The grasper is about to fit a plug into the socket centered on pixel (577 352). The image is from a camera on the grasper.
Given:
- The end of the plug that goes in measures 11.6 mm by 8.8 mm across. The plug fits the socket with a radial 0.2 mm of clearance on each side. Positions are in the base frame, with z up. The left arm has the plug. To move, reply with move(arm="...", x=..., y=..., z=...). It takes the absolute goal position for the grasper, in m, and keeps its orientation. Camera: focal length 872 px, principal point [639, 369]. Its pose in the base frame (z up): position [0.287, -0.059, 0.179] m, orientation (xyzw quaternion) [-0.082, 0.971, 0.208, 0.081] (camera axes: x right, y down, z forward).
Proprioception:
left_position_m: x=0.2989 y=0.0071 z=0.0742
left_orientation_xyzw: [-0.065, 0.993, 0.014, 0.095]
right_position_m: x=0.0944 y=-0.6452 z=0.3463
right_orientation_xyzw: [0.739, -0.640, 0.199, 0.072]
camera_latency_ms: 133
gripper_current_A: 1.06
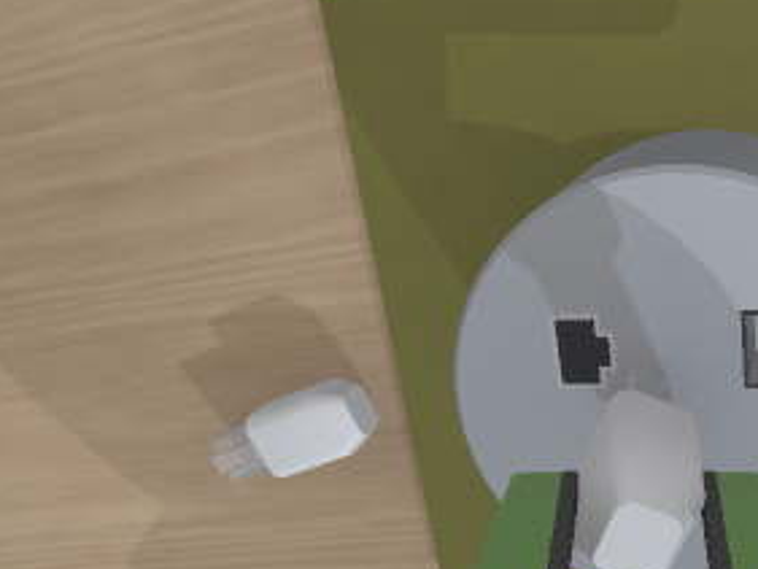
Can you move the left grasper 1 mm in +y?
move(arm="left", x=0.2989, y=0.0081, z=0.0742)

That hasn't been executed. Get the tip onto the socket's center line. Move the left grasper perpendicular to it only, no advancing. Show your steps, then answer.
Now at x=0.2989 y=0.0071 z=0.0742
Move by x=0.0117 y=-0.0069 z=0.0000
x: 0.2989 + 0.0117 = 0.3106
y: 0.0071 - 0.0069 = 0.0002
z: 0.0742 + 0.0000 = 0.0742
Final answer: move(arm="left", x=0.3106, y=0.0002, z=0.0742)

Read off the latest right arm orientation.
[0.739, -0.640, 0.199, 0.072]
